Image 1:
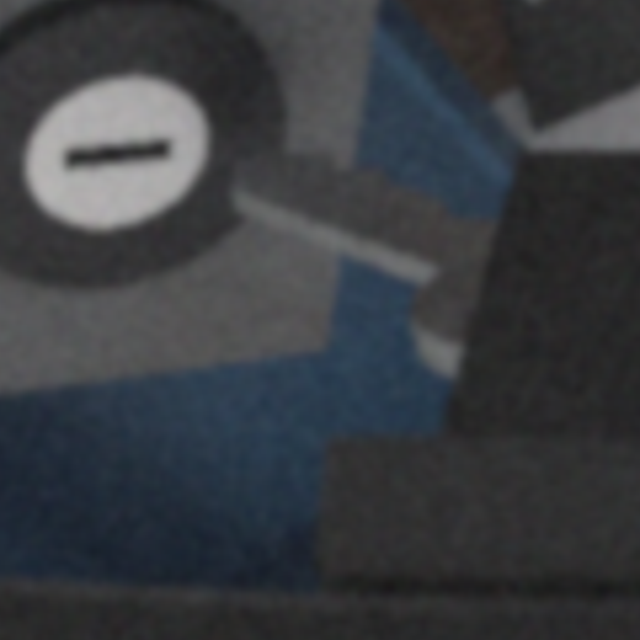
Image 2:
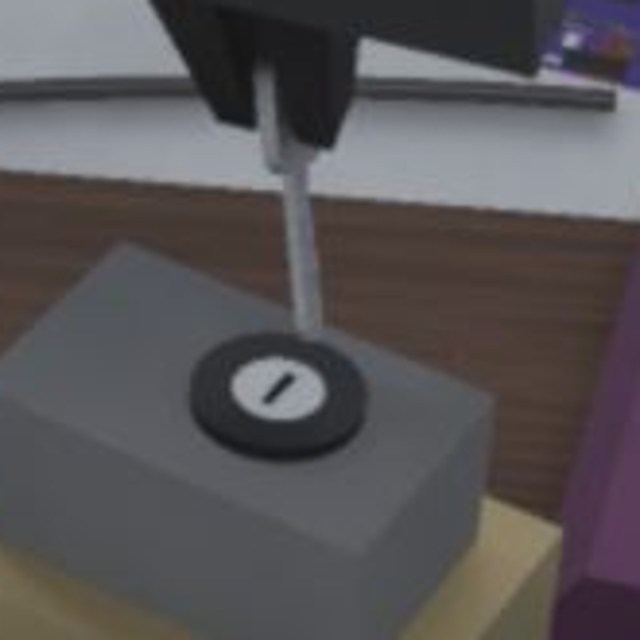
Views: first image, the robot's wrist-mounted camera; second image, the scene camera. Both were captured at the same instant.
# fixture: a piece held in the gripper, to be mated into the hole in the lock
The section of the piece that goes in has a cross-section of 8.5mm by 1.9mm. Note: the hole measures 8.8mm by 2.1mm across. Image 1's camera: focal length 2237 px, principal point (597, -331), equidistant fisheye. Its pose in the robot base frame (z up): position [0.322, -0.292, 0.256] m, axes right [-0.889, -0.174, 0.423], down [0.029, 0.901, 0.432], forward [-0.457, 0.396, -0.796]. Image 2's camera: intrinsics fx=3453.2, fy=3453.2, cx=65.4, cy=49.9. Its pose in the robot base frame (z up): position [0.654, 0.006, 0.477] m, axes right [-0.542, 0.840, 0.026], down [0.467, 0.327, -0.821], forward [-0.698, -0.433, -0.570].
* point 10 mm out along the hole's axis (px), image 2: (282, 340)
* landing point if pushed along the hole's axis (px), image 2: (311, 355)
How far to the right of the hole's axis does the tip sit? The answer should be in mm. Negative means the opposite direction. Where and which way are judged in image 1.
9.2
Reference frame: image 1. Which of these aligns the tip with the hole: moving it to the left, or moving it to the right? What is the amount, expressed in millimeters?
left, 9.2 mm
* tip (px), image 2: (312, 339)
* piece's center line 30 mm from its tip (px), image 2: (294, 155)
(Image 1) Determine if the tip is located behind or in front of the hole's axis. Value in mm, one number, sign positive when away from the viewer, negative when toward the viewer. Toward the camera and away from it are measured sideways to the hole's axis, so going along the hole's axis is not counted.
4.3
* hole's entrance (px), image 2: (278, 388)
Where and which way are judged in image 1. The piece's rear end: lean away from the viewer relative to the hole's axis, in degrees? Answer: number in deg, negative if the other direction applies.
-12
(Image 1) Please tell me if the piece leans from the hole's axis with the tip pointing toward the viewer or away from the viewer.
away
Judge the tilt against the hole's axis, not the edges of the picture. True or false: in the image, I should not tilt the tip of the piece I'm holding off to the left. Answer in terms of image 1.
True
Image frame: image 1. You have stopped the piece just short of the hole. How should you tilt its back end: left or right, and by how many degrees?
Left, 25°
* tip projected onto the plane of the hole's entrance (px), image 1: (239, 142)
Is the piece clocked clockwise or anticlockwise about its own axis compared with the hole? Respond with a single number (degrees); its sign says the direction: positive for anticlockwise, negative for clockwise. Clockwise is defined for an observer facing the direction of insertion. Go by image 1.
11
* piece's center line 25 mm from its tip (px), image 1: (466, 245)
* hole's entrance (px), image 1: (117, 153)
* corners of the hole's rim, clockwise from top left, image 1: (63, 148), (172, 137), (170, 158), (62, 170)
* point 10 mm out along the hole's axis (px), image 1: (152, 234)
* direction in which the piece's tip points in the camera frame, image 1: [-0.71, -0.06, 0.70]
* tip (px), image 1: (252, 167)
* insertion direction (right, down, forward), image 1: [-0.42, -0.43, 0.80]
